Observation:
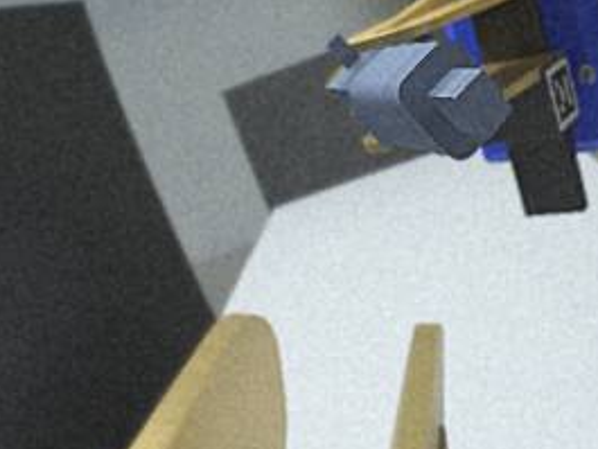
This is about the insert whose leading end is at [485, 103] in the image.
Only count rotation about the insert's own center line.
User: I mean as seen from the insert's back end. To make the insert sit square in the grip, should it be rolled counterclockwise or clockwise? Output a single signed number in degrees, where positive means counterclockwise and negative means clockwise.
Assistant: 26

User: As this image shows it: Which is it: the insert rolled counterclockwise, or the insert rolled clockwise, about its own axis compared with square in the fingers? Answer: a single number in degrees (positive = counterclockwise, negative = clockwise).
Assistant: 26

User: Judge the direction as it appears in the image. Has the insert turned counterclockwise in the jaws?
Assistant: yes

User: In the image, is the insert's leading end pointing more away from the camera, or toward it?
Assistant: toward
